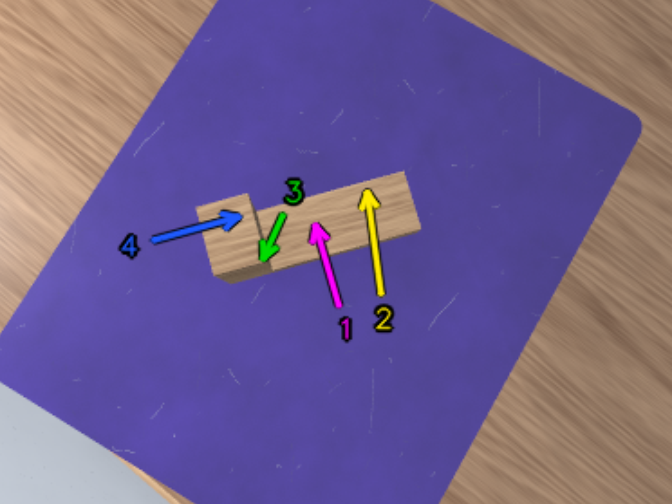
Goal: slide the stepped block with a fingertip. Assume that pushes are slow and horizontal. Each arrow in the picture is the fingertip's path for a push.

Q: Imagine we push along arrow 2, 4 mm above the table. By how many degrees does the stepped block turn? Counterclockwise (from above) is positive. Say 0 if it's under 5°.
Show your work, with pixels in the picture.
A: The push goes from (381, 293) to (367, 192).
In the picture, it goes mostly up.
The center of mass is at (284, 233). Projected to the push's height, it's at (285, 237).
The push's line passes right of the center of mass.
Pushing up, right of the center of mass, turns it counterclockwise.
Answer: 34
